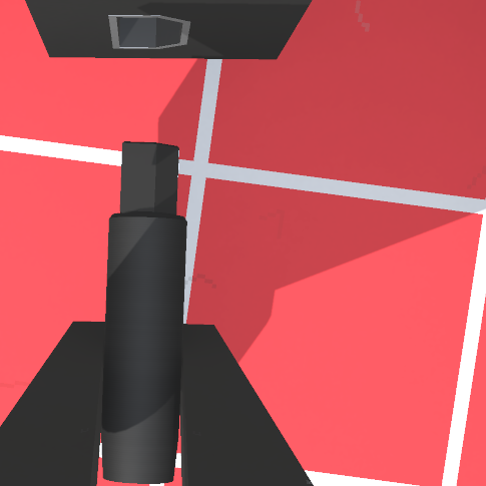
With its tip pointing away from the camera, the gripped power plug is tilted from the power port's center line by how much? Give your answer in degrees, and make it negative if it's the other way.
2

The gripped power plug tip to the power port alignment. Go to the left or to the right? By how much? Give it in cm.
left, 0.03 cm

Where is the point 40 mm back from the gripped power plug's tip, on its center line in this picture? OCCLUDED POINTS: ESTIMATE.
(139, 445)

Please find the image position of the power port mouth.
(149, 33)

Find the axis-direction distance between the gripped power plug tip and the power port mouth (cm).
1.40 cm

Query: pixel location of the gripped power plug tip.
(150, 151)

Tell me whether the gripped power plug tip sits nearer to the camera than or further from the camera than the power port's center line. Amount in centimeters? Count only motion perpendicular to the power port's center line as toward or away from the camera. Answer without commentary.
further, 0.84 cm

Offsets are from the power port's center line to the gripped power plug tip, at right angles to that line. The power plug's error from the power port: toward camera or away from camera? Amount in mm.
Away from camera, 8.4 mm.

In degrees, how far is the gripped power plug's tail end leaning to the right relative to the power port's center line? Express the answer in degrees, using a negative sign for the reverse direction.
-1

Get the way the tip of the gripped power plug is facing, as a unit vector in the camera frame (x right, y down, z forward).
[0.04, -1.00, -0.04]

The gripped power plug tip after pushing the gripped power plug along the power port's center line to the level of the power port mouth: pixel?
(152, 46)
